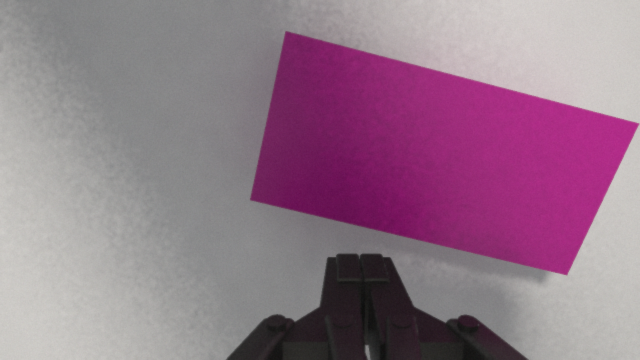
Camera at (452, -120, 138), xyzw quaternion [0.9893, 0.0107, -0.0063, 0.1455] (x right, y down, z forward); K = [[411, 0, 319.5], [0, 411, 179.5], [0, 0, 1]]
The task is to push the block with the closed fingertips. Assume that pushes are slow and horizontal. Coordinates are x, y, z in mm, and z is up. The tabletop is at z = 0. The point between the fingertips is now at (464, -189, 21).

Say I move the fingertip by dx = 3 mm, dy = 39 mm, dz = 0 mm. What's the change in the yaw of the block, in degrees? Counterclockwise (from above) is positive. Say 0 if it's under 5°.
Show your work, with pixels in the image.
The push goes from (358, 284) to (373, 167).
In the image, it goes mostly up.
The center of mass is at (426, 151). Projected to the push's height, it's at (431, 157).
The push's line passes left of the center of mass.
Pushing up, left of the center of mass, turns it clockwise.
Answer: -24
